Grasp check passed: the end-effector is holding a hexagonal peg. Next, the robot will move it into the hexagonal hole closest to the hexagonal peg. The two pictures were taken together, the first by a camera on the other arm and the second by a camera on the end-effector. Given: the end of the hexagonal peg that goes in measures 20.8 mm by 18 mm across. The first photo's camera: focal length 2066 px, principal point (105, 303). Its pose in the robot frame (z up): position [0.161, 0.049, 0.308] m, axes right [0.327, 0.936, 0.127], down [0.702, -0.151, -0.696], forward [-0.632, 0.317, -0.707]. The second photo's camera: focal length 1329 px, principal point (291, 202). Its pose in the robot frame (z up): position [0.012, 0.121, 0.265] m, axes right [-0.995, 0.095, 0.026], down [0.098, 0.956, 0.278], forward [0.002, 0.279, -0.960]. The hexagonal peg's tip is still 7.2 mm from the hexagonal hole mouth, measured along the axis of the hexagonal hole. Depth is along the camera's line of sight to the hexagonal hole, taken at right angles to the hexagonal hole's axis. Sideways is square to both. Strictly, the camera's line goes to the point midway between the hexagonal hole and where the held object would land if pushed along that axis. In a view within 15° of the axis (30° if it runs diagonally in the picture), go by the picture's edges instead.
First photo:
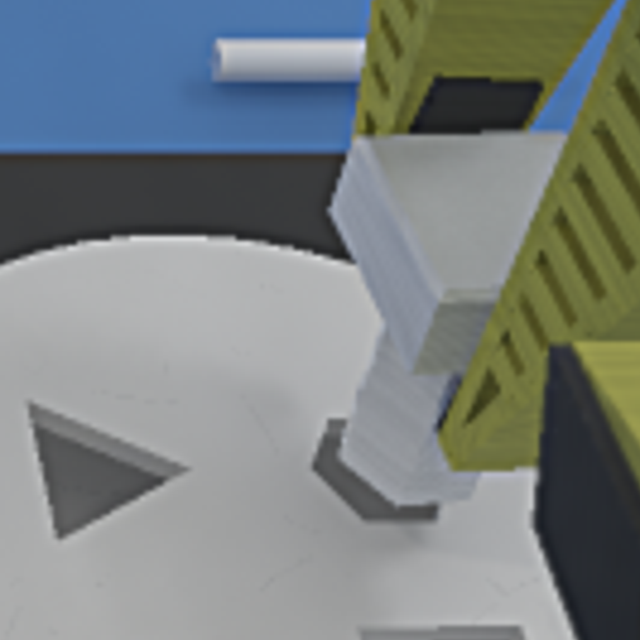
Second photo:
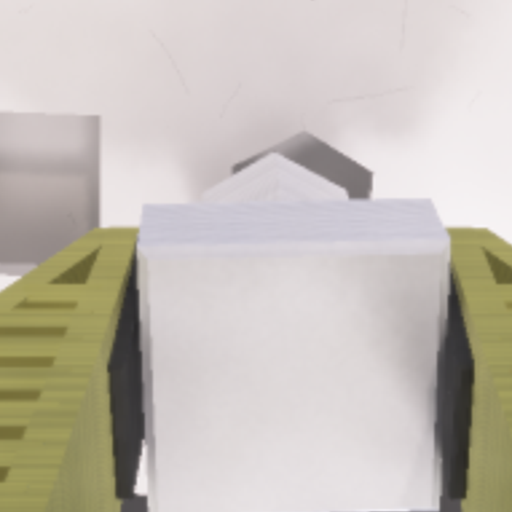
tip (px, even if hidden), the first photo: (408, 454)
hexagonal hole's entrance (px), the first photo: (382, 468)
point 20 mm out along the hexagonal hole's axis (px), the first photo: (431, 370)
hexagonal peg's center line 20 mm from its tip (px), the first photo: (451, 348)
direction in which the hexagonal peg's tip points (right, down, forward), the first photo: [-0.17, 0.72, 0.67]
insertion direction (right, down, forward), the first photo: [-0.23, 0.70, 0.68]
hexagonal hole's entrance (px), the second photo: (300, 207)
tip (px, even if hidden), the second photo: (274, 229)
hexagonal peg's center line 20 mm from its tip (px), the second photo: (282, 291)
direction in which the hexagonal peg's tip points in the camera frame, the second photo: [-0.06, -0.33, 0.94]
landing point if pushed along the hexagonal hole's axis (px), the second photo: (273, 207)
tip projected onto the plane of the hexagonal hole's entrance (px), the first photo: (391, 488)
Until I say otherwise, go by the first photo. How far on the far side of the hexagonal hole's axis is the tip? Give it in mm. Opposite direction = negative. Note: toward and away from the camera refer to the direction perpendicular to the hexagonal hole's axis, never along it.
-3
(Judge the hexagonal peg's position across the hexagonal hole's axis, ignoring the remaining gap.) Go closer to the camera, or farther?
Farther.
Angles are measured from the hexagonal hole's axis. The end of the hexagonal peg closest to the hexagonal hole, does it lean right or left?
It leans right.
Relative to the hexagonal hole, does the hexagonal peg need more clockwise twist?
Yes.
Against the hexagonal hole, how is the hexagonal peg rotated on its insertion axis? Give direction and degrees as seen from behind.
Anticlockwise 3°
